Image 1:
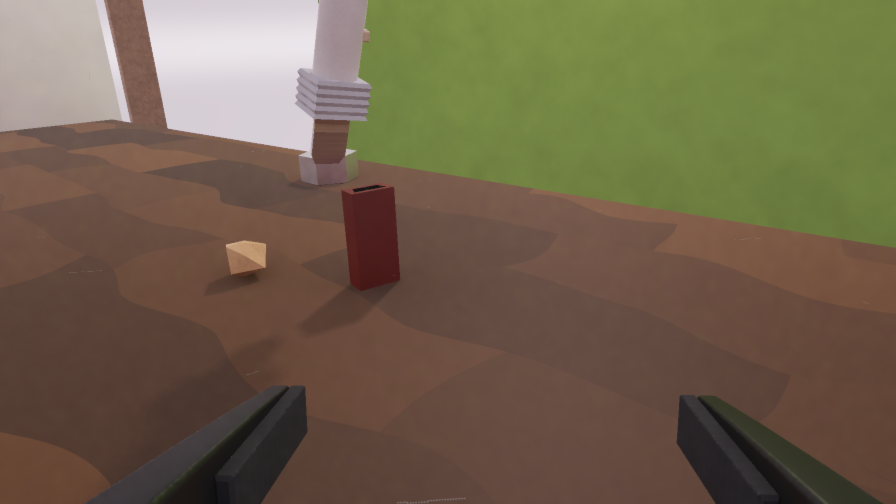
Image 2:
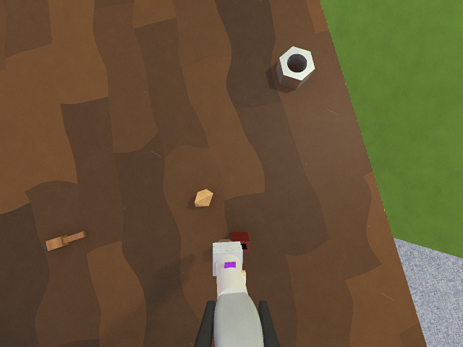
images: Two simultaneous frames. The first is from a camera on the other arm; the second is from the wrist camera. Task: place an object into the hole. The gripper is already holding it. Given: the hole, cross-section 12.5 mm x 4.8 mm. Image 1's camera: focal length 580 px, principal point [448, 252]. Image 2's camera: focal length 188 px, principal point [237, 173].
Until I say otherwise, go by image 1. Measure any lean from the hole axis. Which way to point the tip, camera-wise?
Toward the camera.
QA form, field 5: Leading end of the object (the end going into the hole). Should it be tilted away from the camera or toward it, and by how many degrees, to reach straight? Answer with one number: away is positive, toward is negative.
-9°
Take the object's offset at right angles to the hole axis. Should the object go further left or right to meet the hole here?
right
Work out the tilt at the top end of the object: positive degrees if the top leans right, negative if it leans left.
+12°
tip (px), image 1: [324, 162]
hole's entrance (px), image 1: [367, 188]
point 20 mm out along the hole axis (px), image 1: [362, 130]
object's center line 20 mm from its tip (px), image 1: [331, 103]
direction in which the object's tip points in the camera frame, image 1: [-0.20, 0.88, 0.43]
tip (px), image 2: [224, 241]
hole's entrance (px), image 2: [239, 246]
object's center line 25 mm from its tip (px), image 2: [227, 260]
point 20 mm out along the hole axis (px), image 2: [240, 254]
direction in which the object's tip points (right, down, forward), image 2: [-0.14, -0.13, 0.98]
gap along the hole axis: 9.8 mm
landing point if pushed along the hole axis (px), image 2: [225, 238]
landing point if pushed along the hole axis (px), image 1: [328, 190]
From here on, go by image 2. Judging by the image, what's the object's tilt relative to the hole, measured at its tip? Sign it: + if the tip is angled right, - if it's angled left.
-8°
